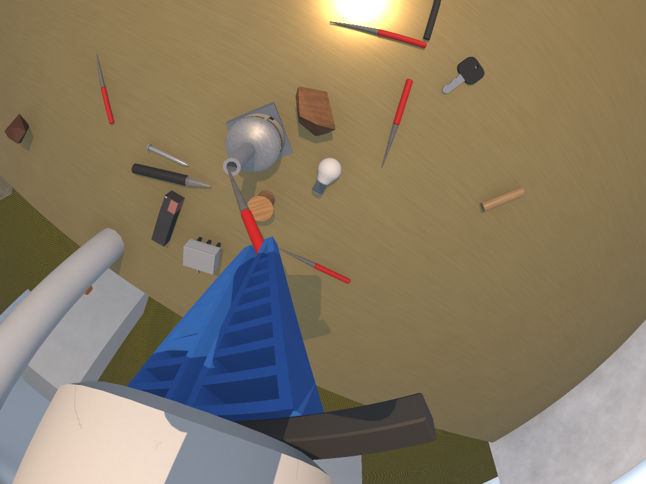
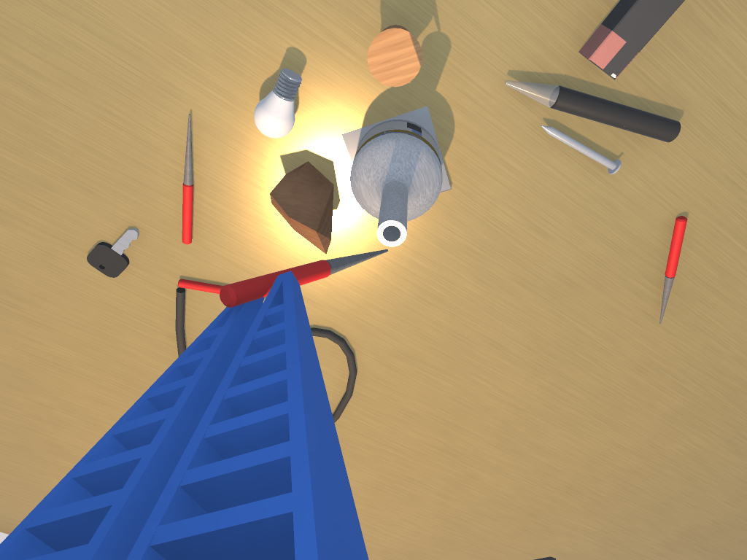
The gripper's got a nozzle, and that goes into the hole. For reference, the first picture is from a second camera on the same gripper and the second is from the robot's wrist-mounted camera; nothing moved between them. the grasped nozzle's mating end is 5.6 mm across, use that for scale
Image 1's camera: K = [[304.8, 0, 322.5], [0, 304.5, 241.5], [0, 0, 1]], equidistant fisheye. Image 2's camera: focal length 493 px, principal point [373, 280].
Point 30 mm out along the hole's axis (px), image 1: [217, 182]
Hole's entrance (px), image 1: [231, 166]
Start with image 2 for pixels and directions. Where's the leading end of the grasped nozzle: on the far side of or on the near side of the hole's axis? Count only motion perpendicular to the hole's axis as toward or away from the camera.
Far side
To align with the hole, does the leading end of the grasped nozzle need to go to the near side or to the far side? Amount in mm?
Near side, 2 mm
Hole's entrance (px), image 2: [391, 233]
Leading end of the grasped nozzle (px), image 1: [228, 169]
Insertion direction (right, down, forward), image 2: [0.07, -0.55, 0.83]
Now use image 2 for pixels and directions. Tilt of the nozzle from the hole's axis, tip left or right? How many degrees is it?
Right, 28°
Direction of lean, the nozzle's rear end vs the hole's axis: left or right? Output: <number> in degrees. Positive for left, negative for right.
28
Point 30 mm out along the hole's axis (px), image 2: [388, 269]
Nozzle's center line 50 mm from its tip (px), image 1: [248, 219]
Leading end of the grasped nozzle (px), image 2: [386, 250]
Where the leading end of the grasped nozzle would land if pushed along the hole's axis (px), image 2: [388, 237]
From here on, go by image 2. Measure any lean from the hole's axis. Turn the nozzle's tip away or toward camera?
toward
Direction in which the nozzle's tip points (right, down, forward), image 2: [0.51, -0.19, 0.84]
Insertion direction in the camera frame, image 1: [0.02, -0.53, 0.85]
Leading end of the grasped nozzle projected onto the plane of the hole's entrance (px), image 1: [233, 164]
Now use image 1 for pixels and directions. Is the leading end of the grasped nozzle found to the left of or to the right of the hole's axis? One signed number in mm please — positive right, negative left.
2
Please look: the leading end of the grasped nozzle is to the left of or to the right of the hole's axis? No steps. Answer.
Right
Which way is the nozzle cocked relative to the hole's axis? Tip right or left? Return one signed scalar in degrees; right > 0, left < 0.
-27
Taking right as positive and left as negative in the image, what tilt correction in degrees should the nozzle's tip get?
27°
